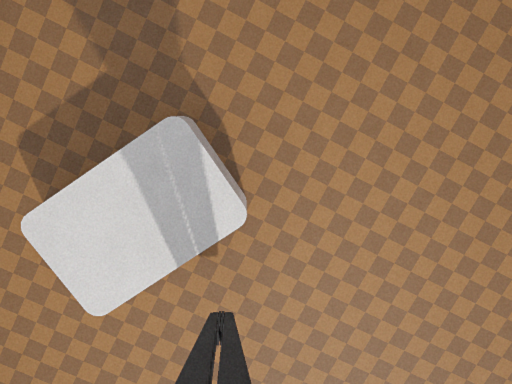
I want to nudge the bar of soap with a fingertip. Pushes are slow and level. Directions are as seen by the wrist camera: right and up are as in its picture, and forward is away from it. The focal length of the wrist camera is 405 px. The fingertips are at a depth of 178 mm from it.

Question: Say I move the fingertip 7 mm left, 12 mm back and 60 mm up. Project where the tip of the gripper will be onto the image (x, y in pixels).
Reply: (202, 180)

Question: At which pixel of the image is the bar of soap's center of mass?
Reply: (141, 213)

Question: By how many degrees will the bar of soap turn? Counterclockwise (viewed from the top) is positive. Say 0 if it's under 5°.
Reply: 31
